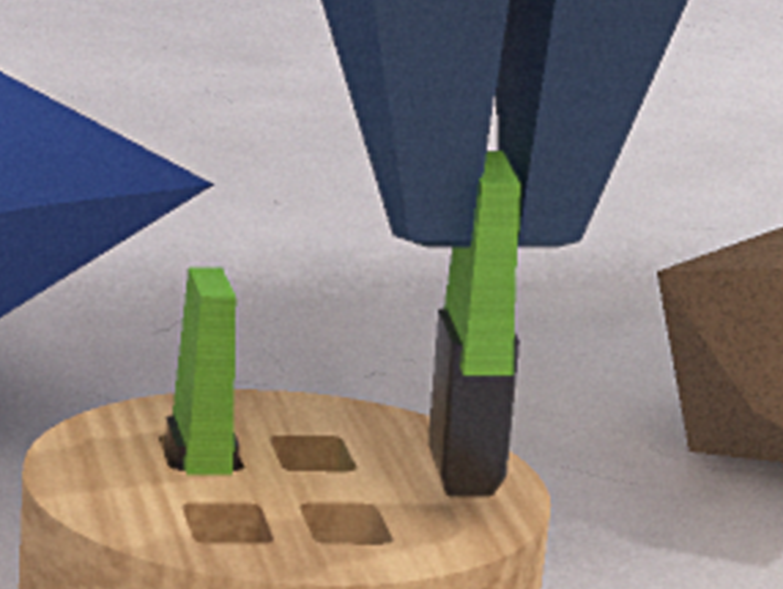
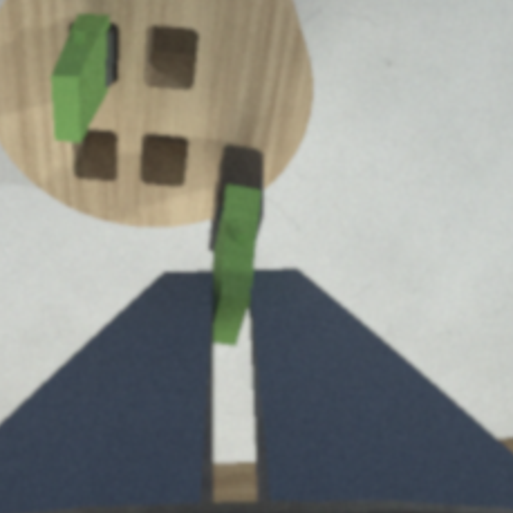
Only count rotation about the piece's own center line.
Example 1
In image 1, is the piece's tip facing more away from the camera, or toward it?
Away
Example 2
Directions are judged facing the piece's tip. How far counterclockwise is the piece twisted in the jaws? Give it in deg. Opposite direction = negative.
11
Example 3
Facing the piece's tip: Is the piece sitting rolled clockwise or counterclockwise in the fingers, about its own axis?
Counterclockwise
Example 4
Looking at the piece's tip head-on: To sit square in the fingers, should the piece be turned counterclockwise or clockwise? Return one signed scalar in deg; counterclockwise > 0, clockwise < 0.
-11
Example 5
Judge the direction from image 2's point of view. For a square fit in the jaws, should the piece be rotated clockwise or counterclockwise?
Counterclockwise
